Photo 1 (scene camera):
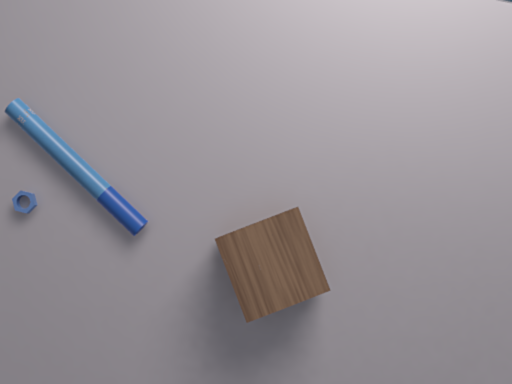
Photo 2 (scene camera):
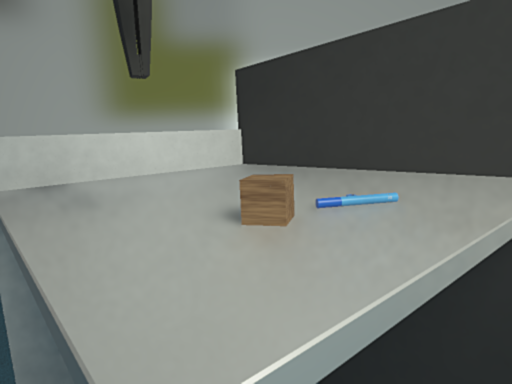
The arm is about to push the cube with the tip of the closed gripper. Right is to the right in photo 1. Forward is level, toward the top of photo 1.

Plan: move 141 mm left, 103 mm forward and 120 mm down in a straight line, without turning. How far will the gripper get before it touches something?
All the way
